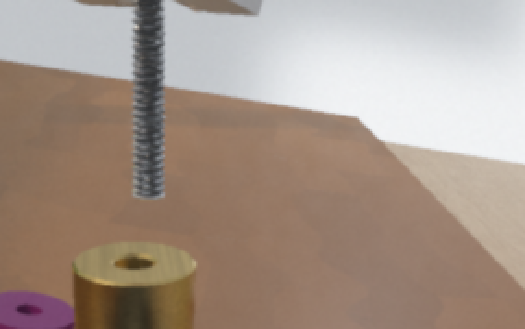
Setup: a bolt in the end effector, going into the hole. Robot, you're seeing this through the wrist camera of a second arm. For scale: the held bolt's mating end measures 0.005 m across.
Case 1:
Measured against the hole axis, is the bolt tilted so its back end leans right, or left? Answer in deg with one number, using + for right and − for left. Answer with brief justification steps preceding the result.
Tip at (148,196)
20 mm back along its center line: (148,58)
If it were straight, that would be at (148,58)
The difference has a component of 0.0 px right
At about 7.04 px/mm, that's 0.0 / 7.04 = 0.0 mm
Its back end leans asin(0.0 / 20) = 0° that way
Final answer: 0

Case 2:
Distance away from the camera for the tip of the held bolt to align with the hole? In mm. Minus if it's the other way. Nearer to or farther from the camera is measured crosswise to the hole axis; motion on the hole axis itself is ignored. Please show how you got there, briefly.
Tip at (148,196), hole at (134,261)
Gap along the axis ≈ 9.3 mm
Pushed straight in, it lands at (148,254)
Its miss has a component of 6.4 px away from the camera
Scale that way ≈ 2.2 px/mm
Offset = 6.4 / 2.2 = 2.9 mm
Final answer: -2.9
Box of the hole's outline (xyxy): [113, 254, 154, 268]
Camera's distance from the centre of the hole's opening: 13.7 cm
